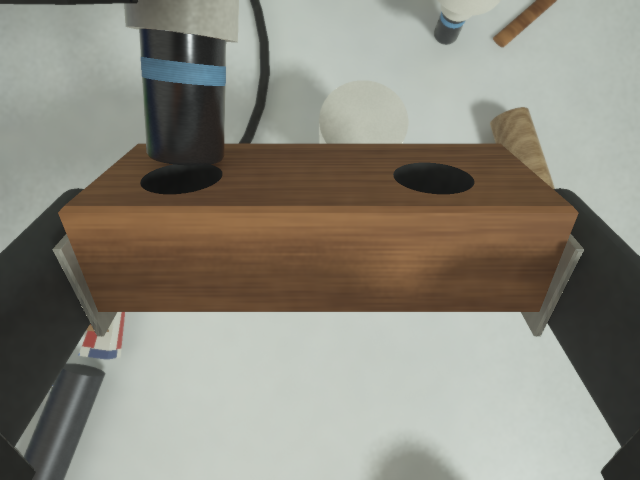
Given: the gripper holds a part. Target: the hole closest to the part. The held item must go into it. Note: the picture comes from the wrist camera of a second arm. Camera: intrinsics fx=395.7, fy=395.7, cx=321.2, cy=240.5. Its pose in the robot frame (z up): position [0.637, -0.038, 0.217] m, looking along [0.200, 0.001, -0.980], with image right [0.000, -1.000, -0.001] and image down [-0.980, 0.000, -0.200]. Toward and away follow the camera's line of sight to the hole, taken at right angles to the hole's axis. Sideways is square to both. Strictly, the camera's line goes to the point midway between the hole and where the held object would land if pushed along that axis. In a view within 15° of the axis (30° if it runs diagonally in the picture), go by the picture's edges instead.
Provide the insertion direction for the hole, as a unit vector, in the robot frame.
[-0.72, 0.00, -0.70]
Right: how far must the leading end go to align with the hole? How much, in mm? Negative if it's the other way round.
-1.5
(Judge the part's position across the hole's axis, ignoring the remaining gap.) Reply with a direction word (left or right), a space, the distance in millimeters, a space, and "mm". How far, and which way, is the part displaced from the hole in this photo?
right 1.5 mm
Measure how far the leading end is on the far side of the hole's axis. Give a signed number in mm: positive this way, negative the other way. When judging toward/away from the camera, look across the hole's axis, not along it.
5.2
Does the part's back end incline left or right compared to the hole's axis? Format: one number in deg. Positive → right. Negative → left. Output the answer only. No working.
9.3
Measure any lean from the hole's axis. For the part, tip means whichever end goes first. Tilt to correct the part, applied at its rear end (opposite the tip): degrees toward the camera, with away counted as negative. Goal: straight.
6.3°
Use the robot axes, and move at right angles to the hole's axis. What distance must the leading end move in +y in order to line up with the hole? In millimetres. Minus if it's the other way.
-0.4
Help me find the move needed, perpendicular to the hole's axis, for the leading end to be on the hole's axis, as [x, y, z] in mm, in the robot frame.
[-3.8, -0.4, 3.9]
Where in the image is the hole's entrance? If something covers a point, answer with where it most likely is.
[182, 177]
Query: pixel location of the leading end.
[186, 156]
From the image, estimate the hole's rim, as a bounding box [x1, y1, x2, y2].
[140, 162, 222, 194]
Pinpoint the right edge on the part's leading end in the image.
[222, 158]
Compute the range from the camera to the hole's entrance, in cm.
8.4 cm
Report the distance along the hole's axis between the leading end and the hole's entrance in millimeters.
2.2 mm
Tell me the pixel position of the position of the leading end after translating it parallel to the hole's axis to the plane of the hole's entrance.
[188, 166]
